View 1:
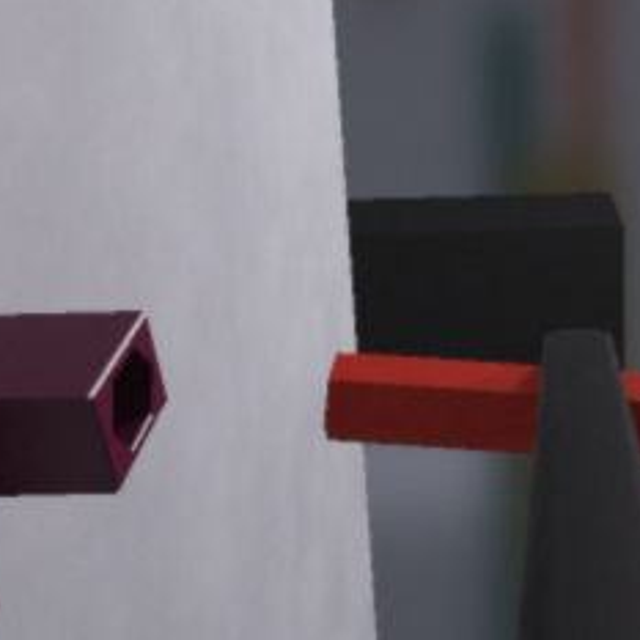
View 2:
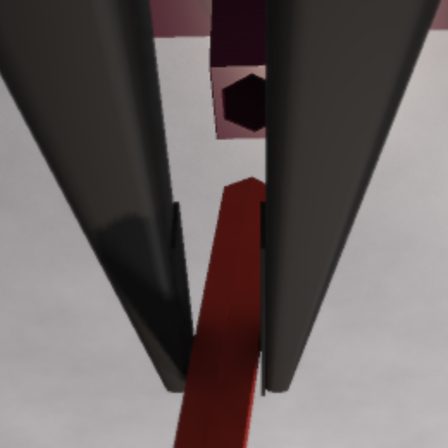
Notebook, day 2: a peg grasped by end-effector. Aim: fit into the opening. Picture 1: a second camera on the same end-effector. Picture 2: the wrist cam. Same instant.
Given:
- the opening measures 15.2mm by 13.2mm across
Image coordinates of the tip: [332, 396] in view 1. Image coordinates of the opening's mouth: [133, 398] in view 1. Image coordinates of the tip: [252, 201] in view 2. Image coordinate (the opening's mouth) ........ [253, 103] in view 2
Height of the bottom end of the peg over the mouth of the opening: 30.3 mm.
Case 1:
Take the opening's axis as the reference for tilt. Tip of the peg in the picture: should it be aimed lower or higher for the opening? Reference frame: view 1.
lower

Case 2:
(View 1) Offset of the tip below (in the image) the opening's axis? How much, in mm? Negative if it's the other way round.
1

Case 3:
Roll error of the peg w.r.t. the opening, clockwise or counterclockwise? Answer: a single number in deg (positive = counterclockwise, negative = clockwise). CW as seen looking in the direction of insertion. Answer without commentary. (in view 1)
-2

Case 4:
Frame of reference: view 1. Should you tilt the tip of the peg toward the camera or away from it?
away

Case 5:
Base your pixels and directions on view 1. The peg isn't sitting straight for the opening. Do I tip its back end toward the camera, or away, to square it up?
Toward
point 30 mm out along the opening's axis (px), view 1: [331, 392]
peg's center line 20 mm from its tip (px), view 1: [464, 405]
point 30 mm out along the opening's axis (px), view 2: [252, 202]
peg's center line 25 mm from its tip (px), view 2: [236, 297]
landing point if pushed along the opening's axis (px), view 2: [253, 100]
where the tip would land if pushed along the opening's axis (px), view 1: [131, 401]
